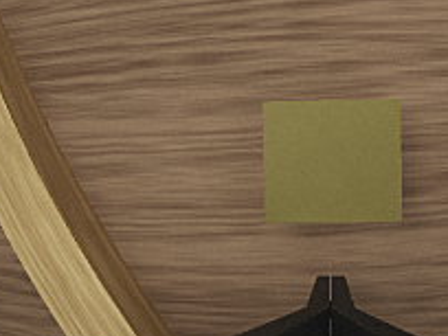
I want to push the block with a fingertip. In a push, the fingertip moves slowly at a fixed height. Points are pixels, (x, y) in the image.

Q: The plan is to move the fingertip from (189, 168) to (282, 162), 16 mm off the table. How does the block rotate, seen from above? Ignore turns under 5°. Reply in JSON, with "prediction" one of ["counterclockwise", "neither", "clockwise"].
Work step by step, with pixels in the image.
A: In the image, it goes mostly right.
The center of mass is at (332, 158).
The push's line passes through the center of mass.
Pushing right, through the center of mass, slides it with almost no turn.
Answer: {"prediction": "neither"}
